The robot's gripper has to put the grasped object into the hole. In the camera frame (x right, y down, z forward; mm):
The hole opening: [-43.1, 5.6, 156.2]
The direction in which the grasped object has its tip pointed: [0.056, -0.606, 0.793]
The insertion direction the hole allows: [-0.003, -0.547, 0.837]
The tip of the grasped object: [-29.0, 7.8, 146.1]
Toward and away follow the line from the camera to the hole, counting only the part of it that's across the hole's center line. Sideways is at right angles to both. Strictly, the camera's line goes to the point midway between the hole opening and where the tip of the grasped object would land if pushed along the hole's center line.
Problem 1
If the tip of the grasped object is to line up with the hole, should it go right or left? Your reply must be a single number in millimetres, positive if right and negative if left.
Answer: -12

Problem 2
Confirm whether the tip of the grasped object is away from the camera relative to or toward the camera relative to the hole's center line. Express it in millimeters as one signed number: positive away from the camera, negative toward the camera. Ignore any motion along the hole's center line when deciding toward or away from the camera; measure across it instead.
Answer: -9

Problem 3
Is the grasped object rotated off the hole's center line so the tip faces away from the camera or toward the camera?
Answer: toward

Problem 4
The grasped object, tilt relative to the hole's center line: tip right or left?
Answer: right
